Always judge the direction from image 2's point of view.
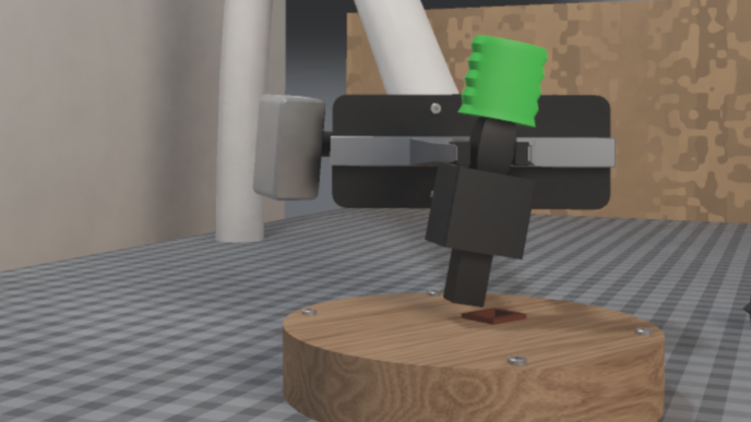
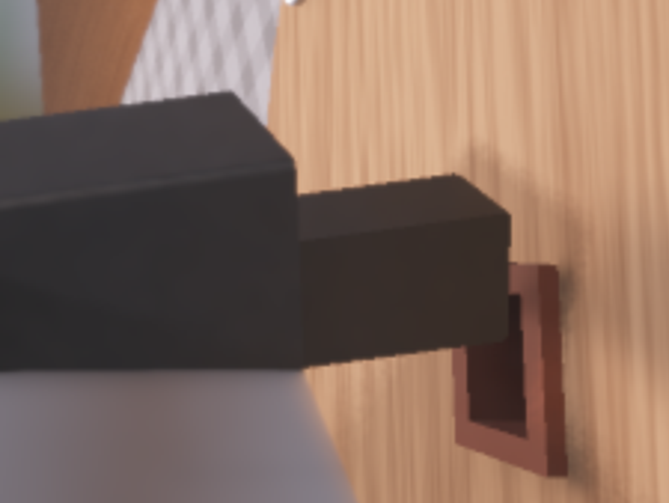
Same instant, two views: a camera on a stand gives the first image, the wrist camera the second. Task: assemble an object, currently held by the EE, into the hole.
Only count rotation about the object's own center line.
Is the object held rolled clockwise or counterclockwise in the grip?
counterclockwise
